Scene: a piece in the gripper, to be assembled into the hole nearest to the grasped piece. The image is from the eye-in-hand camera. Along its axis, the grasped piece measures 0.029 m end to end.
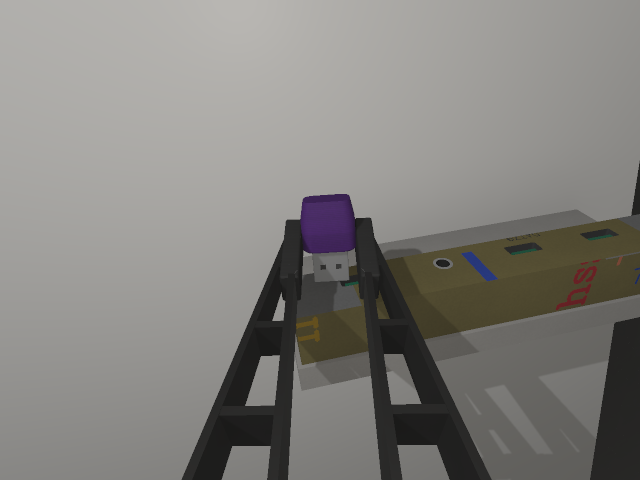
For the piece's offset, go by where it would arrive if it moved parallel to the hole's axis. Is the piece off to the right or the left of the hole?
It's off to the left.
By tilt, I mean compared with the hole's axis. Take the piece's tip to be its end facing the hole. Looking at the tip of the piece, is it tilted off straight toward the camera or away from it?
Toward
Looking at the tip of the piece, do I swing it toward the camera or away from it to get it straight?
Away
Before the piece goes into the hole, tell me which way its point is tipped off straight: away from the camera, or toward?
Toward
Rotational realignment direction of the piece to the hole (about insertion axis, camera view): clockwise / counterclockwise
counterclockwise
